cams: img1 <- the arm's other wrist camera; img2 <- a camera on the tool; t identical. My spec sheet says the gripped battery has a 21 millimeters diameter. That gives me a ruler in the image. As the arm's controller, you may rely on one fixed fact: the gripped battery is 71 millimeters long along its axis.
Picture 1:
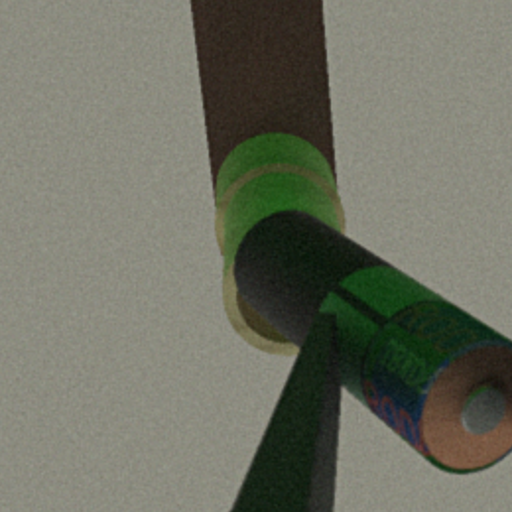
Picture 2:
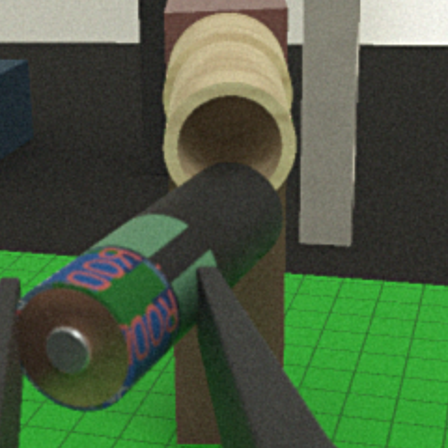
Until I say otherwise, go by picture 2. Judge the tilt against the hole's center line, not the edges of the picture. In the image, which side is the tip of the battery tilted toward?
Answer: Right

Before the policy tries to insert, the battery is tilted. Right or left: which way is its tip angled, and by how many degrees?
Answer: Right, 21 degrees

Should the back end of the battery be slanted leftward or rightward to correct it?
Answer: It should be slanted rightward.

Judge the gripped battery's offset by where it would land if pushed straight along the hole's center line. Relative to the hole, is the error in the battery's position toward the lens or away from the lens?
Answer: Away from the lens

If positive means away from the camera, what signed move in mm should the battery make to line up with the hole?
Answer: -11 mm
